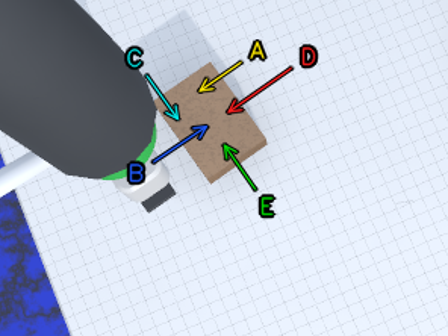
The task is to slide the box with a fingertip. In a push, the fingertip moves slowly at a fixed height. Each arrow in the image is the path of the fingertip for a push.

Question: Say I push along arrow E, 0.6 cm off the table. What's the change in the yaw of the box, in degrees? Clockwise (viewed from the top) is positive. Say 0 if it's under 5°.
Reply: 0
